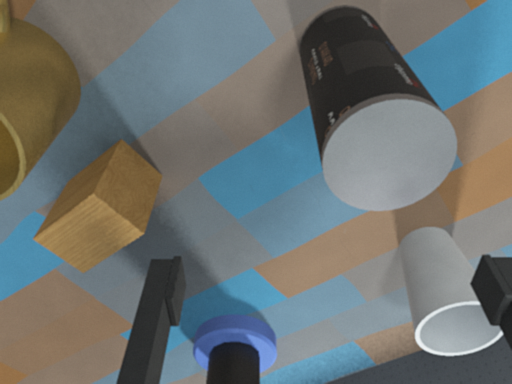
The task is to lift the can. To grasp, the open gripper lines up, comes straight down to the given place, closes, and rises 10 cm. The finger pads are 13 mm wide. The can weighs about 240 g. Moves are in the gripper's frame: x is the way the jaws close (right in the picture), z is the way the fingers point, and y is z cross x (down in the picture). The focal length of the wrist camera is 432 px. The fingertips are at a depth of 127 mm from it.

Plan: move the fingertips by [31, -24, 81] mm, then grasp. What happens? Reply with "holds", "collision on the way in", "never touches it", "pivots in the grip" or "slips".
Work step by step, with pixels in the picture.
Open fingertips: [280, 80] and [490, 77]
Their height above the table: 112 mm
Way in: clear.
The fingers overlap it by 22 mm from their tips.
They meet a corner or a slope.
That's too steep for friction to hold.
Answer: slips

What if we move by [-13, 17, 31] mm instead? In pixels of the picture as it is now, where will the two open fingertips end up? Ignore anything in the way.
[166, 241] and [393, 240]

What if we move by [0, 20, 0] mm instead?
[191, 313] and [456, 312]

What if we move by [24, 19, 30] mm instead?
[264, 245] and [493, 243]

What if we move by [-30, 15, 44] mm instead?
[130, 214] and [344, 212]
